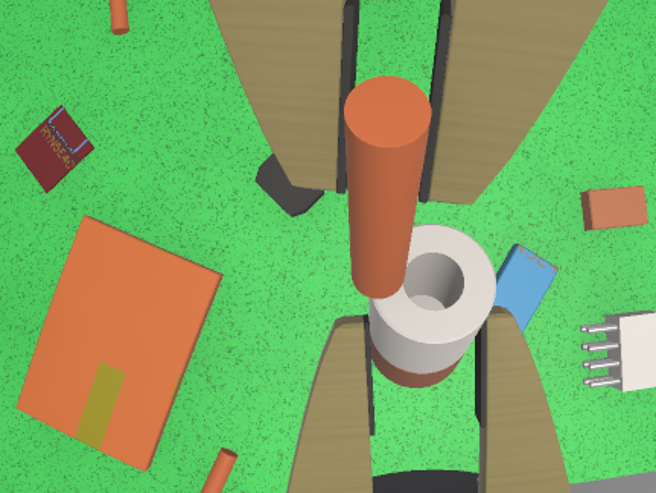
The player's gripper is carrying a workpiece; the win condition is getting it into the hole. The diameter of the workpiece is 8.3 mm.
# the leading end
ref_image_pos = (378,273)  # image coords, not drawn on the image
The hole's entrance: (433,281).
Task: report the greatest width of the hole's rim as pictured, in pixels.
62 px

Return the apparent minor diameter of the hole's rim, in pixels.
58 px

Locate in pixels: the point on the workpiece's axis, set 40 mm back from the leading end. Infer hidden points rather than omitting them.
(386,136)

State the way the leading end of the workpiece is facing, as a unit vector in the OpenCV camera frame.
[0.00, 0.39, 0.92]

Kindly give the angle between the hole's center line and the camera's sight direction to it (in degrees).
20.3°

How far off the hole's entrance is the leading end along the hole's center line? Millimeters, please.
1.1 mm

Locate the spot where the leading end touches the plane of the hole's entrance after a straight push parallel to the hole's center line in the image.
(377,276)

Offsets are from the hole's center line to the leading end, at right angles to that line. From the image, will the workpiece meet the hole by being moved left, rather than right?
No
